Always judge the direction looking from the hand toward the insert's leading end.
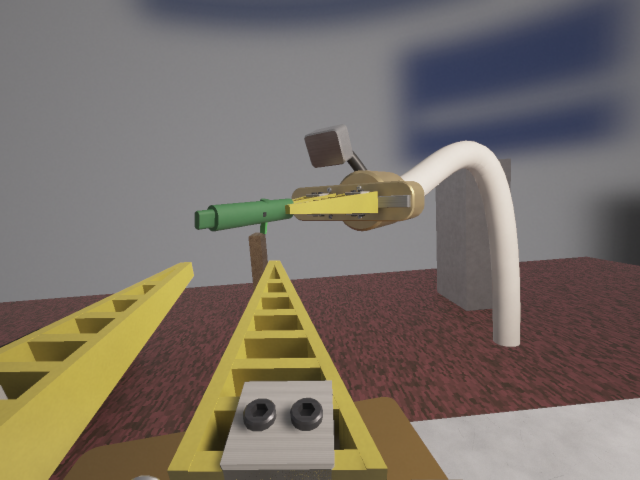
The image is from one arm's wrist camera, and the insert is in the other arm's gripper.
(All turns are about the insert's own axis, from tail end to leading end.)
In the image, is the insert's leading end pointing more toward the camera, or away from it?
Toward
